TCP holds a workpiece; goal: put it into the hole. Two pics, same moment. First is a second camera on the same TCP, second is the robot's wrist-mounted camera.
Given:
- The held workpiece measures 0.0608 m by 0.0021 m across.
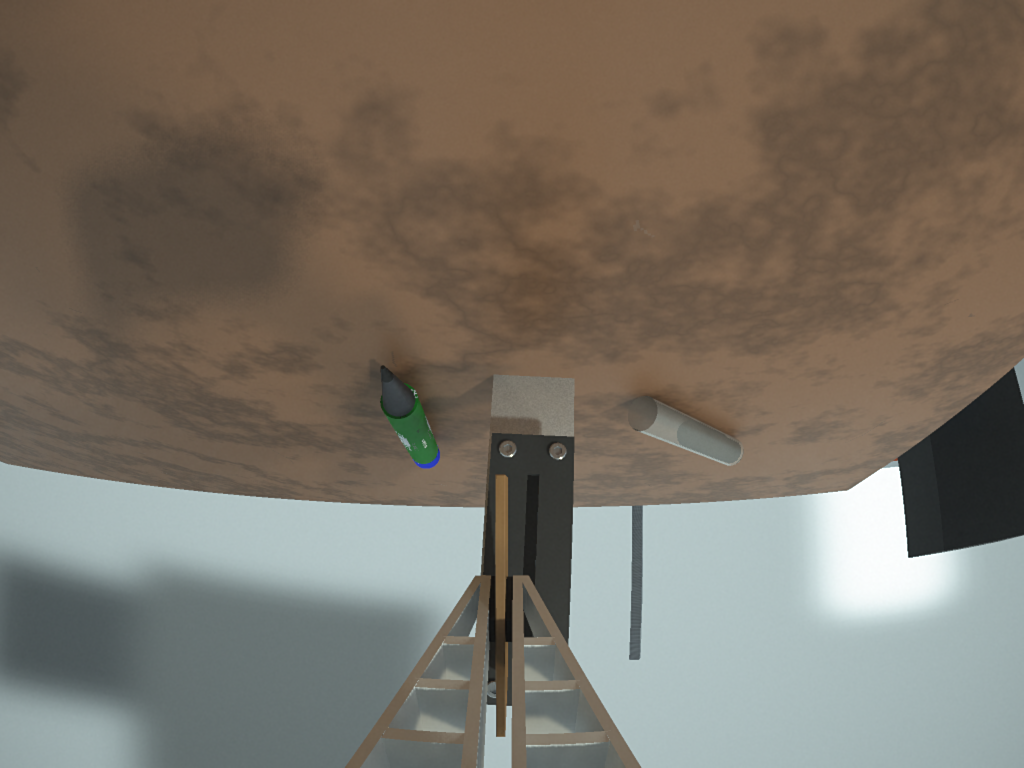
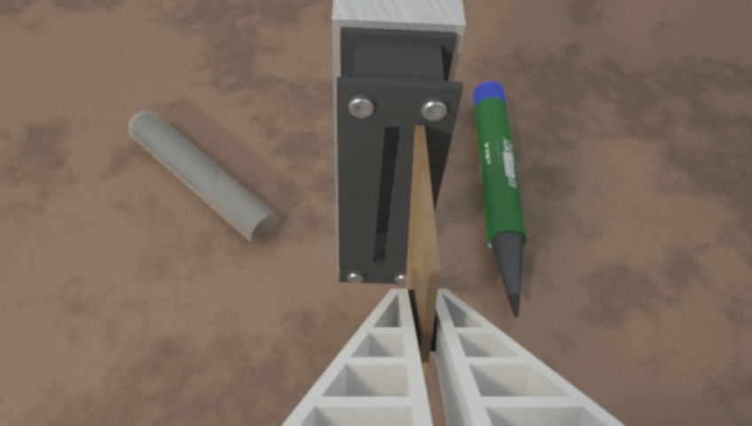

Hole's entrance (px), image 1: (529,571)
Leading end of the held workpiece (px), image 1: (504,578)
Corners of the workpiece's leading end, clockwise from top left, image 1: (500,479), (507,479), (507,671), (501,671)
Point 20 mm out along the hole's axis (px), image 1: (531,569)
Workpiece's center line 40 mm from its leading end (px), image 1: (500,609)
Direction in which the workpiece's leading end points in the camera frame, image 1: [0.00, 0.20, 0.98]
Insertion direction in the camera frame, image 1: [-0.01, 0.38, 0.92]
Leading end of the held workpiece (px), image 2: (413,220)
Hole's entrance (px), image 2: (384,207)
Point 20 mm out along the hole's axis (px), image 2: (385,269)
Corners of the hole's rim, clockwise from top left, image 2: (384,126), (401,126), (384,264), (373,264)
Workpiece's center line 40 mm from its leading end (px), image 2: (422,349)
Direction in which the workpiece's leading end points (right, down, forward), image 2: [0.00, -0.68, 0.73]
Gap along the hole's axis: 5.9 mm
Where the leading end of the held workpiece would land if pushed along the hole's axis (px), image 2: (412,202)
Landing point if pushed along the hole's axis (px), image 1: (504,578)

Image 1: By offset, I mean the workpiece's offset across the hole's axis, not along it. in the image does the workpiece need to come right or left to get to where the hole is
right

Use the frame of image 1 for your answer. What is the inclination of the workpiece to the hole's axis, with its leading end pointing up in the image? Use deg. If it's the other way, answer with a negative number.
+11

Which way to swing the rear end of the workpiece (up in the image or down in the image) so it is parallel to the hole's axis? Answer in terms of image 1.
Up

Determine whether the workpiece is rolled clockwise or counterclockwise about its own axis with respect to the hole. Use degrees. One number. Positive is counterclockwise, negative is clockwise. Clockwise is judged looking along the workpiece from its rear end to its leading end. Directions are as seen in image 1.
+3

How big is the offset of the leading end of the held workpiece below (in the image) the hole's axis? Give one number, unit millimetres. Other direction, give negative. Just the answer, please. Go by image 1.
+2.2

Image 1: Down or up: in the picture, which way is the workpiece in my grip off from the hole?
down
